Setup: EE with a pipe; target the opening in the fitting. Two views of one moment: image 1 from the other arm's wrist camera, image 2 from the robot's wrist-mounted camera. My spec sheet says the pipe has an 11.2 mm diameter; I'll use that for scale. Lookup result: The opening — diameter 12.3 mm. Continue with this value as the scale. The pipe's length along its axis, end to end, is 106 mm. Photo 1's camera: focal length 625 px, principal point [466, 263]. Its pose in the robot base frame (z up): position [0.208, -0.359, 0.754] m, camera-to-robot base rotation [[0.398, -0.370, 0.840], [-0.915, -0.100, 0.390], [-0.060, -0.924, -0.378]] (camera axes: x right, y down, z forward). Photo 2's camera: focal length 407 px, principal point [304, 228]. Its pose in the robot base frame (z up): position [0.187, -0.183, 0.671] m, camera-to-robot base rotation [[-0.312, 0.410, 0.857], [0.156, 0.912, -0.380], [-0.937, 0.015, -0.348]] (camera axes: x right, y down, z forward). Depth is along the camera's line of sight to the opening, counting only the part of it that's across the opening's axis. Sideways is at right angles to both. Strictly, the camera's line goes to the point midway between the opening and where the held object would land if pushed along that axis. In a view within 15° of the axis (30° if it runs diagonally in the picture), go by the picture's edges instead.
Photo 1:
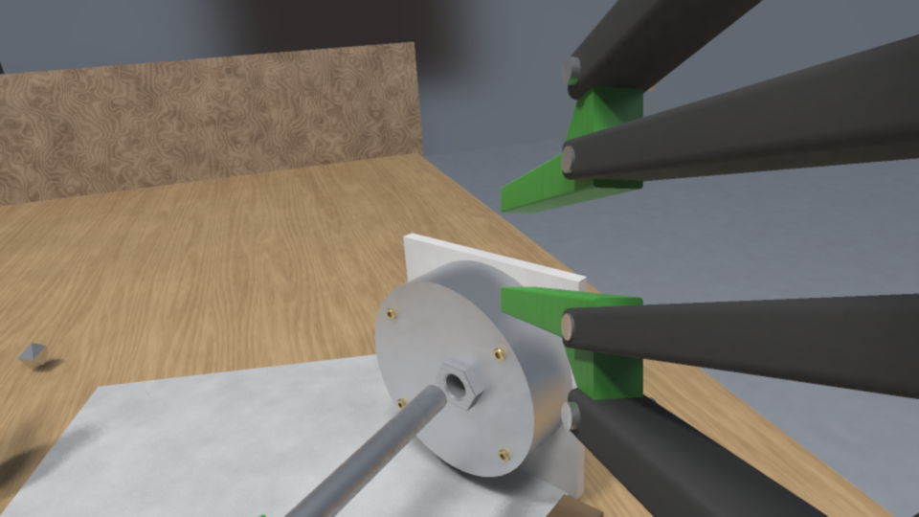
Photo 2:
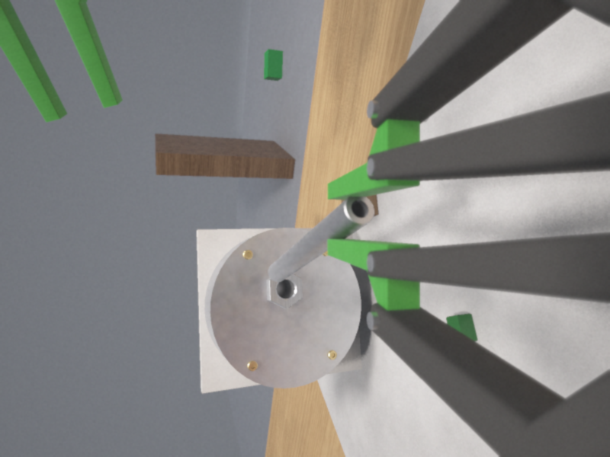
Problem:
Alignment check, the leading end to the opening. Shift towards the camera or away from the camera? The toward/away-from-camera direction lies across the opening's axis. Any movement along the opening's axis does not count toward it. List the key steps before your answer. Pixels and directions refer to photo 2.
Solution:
Photo 2: leading end at [277, 272], opening at [286, 289]
Photo 1: leading end at [435, 396], opening at [454, 387]
Let g be the gap along the axis, d the offset away from photo 2's camera, and s the offset downward in photo 2
s ≈ -10.0 mm
In photo 2 it looks -5.7 mm out along the axis: 0.3 g + 0.95 d + 0.06 s = -5.7
In photo 1 it looks 8.7 mm out along the axis: 0.8 g + 0.44 d + 0.41 s = 8.7
Solving: g = 22.9 mm, d = -12.6 mm
Final answer: Away
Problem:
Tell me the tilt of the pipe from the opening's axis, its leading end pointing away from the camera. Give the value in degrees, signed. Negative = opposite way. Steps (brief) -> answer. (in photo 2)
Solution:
Leading end at [277, 272]
50 mm back along its center line: [305, 250]
If it were straight, that would be at [308, 270]
The difference has a component of 1.7 px towards the camera
At about 2.04 px/mm, that's 1.7 / 2.04 = 0.8 mm
Its back end leans asin(0.8 / 50) = 1° that way, so its leading end points away from the camera
Final answer: +1
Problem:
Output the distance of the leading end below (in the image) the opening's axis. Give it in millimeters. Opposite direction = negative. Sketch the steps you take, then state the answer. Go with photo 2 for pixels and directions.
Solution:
Leading end at [277, 272], opening at [286, 289]
Gap along the axis ≈ 22.7 mm
Pushed straight in, it lands at [267, 272]
Its miss has a component of 16.0 px up in the image
Scale that way ≈ 1.6 px/mm
Offset = 16.0 / 1.6 = 10.0 mm
Final answer: -10.0
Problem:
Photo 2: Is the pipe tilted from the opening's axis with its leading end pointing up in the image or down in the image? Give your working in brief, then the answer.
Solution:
Leading end at [277, 272]
50 mm back along its center line: [305, 250]
If it were straight, that would be at [308, 270]
The difference has a component of 19.8 px up in the image
At about 2.17 px/mm, that's 19.8 / 2.17 = 9.1 mm
Its back end leans asin(9.1 / 50) = 10° that way, so its leading end points down in the image
Final answer: Down
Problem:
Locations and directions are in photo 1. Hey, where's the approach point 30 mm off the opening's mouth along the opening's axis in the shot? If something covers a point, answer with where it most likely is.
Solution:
[407, 419]
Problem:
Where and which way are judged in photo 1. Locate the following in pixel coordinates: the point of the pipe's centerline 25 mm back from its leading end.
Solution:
[400, 430]
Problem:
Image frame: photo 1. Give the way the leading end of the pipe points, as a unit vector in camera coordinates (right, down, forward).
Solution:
[0.50, -0.35, 0.79]
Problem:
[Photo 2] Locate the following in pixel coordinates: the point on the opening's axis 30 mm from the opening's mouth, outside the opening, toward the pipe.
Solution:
[302, 290]
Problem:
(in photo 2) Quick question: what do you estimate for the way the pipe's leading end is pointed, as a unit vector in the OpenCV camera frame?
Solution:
[-0.32, 0.30, 0.90]
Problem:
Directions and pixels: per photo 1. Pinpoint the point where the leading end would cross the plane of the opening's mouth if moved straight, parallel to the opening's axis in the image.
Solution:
[470, 372]
